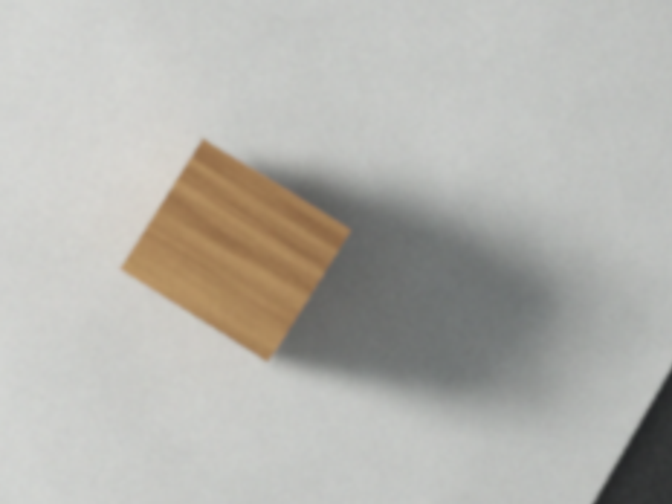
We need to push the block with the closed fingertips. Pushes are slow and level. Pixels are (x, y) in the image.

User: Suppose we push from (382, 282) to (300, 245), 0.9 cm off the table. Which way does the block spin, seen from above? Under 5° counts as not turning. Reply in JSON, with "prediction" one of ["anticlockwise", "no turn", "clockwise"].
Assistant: {"prediction": "anticlockwise"}
